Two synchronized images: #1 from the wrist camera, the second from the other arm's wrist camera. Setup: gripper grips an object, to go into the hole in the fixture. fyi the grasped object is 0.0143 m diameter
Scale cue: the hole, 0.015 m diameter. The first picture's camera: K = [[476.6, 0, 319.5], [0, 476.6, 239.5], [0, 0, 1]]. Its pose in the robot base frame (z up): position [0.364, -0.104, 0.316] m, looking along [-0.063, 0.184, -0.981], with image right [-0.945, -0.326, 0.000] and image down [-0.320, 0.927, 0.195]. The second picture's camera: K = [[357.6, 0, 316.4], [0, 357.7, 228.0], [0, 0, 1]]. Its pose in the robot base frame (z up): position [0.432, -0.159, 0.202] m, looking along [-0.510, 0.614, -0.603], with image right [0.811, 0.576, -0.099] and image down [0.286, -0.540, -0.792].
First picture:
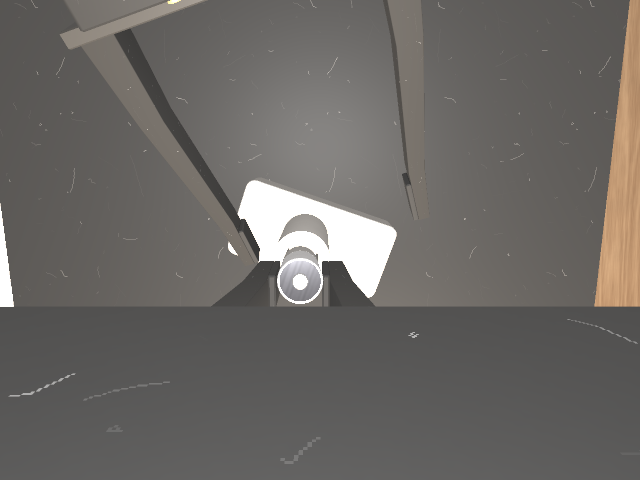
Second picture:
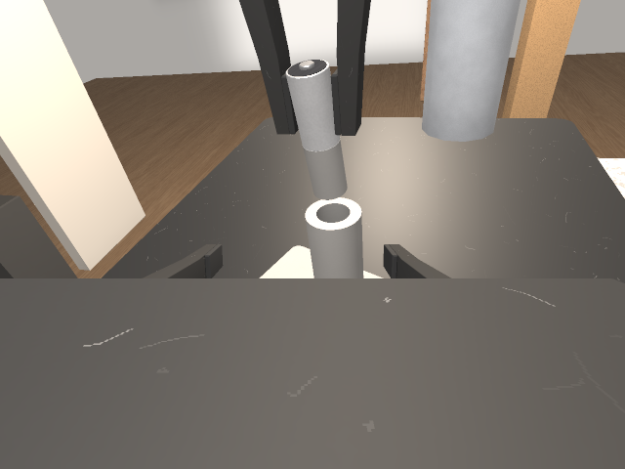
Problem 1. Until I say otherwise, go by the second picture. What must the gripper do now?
Tilt the object's tail end 5 degrees right and 7 degrees away from the camera, pivoting on its tip. Move the object 1.2 mm away from the camera. Then push it straight in.
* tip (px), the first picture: (300, 263)
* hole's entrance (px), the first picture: (301, 259)
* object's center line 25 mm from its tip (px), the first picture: (300, 270)
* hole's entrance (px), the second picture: (333, 212)
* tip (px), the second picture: (330, 189)
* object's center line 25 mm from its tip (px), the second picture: (320, 136)
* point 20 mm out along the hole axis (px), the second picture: (329, 172)
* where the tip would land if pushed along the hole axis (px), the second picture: (332, 214)
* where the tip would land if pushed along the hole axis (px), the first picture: (301, 256)

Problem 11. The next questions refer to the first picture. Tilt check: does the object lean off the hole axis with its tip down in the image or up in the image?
down

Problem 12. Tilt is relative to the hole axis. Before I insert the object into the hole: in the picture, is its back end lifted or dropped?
Lifted
